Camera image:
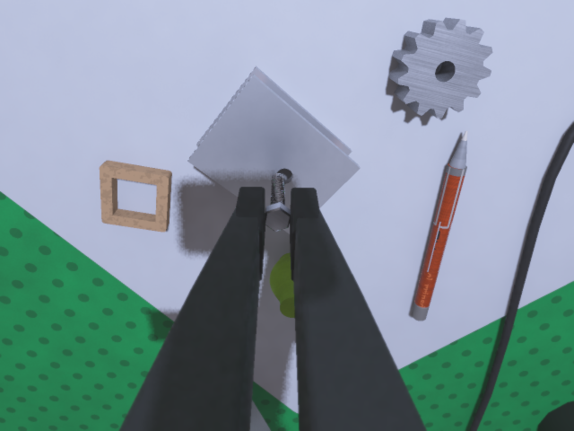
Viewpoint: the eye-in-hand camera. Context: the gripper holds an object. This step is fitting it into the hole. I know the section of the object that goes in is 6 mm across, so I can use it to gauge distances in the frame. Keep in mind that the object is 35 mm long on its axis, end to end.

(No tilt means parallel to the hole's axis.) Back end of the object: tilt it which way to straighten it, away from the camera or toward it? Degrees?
Toward the camera, 2°
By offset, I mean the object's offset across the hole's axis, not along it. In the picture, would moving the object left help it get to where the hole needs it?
No
